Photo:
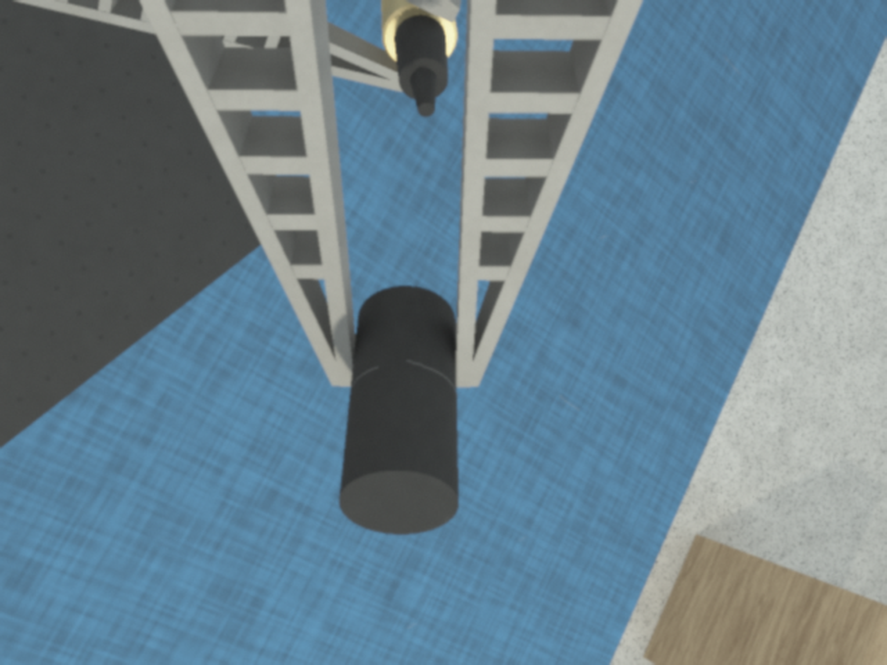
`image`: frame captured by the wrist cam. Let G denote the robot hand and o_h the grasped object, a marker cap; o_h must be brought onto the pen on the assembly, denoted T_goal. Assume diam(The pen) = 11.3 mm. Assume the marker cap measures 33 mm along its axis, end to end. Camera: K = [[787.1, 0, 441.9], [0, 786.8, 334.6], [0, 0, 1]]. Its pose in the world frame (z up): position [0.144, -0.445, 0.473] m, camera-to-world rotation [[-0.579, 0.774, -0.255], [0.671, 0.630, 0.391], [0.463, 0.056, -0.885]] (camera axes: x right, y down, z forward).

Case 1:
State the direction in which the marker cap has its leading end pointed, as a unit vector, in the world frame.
[-0.74, -0.19, -0.65]

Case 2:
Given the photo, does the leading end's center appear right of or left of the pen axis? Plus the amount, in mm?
Left, 6.0 mm

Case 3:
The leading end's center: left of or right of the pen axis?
Left

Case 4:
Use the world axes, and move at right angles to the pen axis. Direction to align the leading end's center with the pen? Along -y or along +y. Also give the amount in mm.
+y, 3.9 mm

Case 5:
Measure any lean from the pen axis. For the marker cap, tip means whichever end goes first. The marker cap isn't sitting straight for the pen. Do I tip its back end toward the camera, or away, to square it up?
Away

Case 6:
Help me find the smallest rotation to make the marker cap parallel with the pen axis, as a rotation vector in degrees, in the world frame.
[-5, 2, 6]

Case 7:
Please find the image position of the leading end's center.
[406, 320]

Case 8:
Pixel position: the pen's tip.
[426, 110]

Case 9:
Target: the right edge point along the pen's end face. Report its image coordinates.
[434, 109]

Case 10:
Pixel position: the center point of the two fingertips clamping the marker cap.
[405, 372]

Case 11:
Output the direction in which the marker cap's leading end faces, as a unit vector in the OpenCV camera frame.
[0.00, -0.72, 0.69]

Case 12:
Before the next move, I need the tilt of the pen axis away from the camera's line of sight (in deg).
38°

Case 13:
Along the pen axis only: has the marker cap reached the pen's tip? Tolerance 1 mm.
No

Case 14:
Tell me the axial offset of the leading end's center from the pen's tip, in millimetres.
51.7 mm

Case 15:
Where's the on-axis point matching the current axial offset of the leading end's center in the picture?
[444, 317]

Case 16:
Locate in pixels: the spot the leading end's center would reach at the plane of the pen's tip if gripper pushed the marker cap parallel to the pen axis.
[395, 111]

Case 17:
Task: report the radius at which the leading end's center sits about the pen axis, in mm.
6.0 mm
